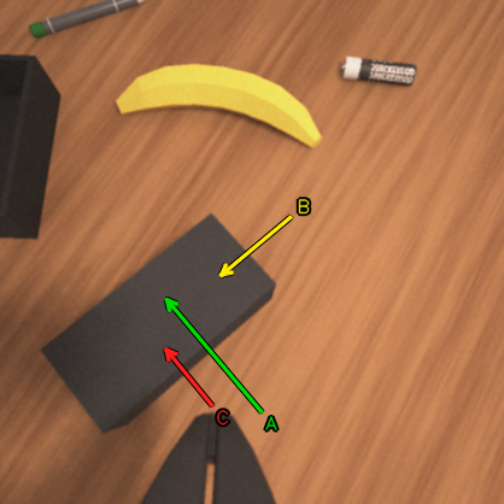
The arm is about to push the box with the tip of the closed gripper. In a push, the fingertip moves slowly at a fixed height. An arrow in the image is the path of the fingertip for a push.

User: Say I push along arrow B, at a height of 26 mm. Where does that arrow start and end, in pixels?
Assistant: From (290, 217) to (221, 274)

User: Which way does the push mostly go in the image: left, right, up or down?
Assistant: left

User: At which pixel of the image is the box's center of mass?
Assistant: (168, 321)

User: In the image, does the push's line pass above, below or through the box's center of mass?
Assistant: Through it

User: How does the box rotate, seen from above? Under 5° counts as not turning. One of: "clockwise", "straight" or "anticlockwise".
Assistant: straight
